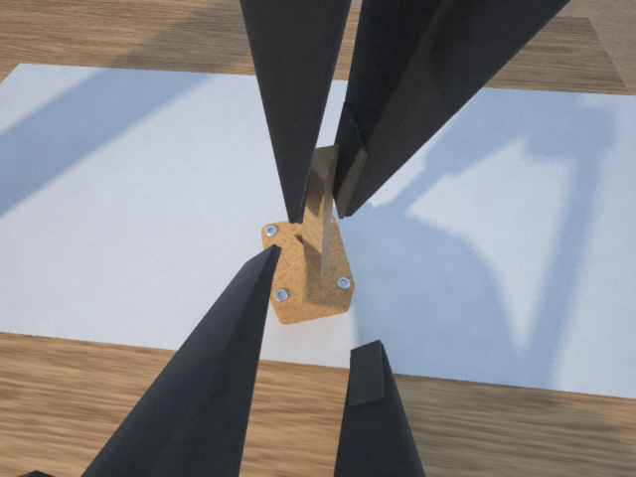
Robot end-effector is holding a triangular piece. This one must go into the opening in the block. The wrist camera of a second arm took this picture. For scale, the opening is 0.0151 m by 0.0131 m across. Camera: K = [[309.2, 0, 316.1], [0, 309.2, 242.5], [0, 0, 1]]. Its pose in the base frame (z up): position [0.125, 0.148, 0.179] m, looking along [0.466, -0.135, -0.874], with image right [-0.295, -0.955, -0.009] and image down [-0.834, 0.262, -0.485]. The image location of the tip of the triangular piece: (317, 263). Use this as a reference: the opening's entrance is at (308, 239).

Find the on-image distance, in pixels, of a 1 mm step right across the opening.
1.9

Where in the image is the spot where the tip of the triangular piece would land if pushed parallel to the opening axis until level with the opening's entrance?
(317, 266)

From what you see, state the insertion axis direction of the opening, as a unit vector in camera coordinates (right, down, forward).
[0.01, 0.49, 0.87]

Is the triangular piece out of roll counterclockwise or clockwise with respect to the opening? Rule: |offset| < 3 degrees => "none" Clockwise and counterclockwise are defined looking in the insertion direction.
none

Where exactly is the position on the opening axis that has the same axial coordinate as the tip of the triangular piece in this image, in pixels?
(307, 236)

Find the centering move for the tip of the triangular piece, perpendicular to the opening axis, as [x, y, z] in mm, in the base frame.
[17.2, 0.2, 0.0]

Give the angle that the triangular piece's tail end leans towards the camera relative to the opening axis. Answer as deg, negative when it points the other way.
6

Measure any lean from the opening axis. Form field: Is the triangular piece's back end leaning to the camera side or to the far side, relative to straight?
The back end leans 6° to the camera side.

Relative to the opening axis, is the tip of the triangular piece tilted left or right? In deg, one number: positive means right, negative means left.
0

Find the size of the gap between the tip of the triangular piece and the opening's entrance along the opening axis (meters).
0.0033 m

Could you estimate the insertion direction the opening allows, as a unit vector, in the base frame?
[0.00, 0.00, -1.00]

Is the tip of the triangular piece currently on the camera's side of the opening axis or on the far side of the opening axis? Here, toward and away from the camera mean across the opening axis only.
Camera's side

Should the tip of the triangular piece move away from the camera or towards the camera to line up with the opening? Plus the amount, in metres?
Away, 0.0166 m

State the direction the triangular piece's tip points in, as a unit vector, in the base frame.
[0.10, -0.02, -0.99]

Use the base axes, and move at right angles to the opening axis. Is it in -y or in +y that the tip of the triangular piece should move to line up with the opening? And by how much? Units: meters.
+y, 0.0002 m
